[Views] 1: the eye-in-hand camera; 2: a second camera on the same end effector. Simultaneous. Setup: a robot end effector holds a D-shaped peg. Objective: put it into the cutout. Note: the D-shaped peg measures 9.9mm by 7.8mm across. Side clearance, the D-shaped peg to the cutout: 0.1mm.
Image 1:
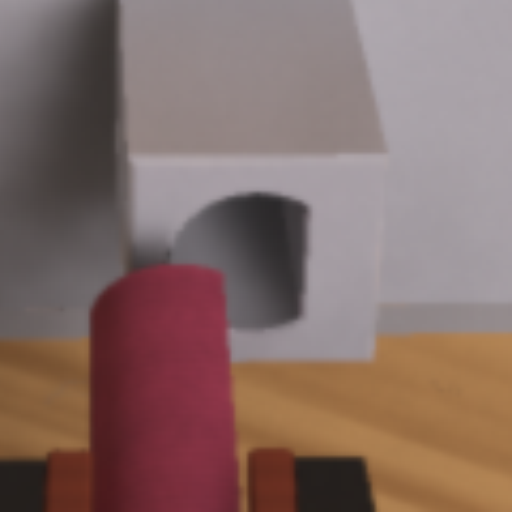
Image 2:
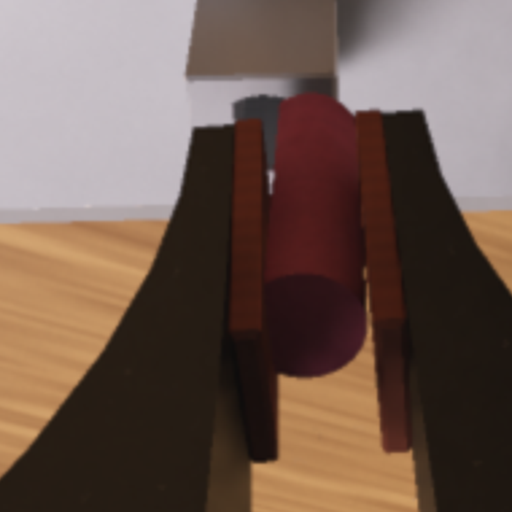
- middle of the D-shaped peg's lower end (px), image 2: (310, 137)
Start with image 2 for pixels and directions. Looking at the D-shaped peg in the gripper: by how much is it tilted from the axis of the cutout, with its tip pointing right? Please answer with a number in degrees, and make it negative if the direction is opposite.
0.9
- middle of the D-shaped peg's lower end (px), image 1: (174, 317)
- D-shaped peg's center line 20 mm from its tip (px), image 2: (306, 249)
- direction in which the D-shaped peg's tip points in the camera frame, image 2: [0.01, -0.38, 0.93]
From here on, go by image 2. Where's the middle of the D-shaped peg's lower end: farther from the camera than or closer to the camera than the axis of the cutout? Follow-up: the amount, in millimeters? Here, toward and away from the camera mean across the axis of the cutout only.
2.0 mm closer
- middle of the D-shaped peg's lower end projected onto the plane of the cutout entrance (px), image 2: (311, 121)
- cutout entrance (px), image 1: (254, 265)
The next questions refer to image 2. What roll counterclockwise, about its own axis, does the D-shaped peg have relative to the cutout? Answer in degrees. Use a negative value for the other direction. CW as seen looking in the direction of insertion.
1.8
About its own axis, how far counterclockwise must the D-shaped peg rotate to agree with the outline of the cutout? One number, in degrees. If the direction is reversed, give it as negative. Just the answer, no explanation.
-1.8
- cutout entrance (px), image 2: (264, 134)
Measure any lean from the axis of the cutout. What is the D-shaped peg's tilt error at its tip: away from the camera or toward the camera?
The tip is off by 12.2° away from the camera.
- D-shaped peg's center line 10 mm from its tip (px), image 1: (182, 484)
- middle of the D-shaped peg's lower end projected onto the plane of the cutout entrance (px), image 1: (171, 287)
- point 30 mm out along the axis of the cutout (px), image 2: (249, 371)
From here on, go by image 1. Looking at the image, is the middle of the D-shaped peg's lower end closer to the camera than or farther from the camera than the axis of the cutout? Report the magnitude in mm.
1.0 mm farther
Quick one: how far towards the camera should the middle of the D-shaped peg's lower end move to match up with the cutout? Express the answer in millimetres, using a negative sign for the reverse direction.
1.0
